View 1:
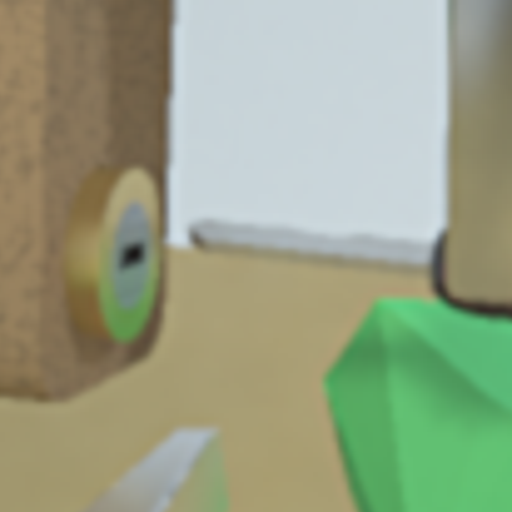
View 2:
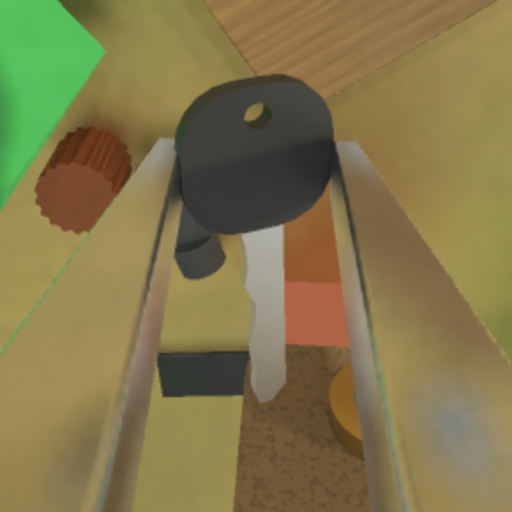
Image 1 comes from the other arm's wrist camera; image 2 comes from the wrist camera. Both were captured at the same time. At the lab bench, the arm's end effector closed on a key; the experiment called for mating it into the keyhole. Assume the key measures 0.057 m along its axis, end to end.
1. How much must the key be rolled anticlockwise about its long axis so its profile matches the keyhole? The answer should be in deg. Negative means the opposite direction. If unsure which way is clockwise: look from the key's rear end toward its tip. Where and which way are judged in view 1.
-24
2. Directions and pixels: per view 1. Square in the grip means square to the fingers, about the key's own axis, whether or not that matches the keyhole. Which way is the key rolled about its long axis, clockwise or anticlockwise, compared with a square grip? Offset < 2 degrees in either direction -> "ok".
anticlockwise
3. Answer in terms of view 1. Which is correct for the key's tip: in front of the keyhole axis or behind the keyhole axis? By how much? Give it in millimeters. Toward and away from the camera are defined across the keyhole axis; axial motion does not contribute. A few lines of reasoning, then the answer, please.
View 1: tip at (190, 230), keyhole at (131, 255)
View 2: tip at (263, 397), keyhole at (392, 400)
Let g be the gap along the axis, d the offset away from view 1's camera, and s the offset downward in view 1
s ≈ -4.0 mm
In view 1 it looks 7.3 mm out along the axis: 0.94 g + 0.34 d = 7.3
In view 2 it looks -21.0 mm across the axis (right is positive): -1.0 d - 0.04 s = -21.0
Solving: g = 0.1 mm, d = 21.2 mm
So: behind, 21.2 mm
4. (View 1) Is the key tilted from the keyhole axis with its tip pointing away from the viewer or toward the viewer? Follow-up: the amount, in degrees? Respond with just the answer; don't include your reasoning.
toward, 3 degrees
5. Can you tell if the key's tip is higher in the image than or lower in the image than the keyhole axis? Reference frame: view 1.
higher
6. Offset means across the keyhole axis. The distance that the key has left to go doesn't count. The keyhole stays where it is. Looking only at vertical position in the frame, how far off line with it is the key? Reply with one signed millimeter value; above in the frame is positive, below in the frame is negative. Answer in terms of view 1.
+4.0 mm
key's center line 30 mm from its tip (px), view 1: (405, 254)
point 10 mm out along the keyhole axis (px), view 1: (212, 264)
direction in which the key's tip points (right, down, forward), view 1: [-0.99, -0.11, -0.04]
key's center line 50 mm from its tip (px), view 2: (254, 127)
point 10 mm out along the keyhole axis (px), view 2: (398, 353)
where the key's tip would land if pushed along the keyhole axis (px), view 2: (263, 398)
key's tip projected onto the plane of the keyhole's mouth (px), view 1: (188, 230)
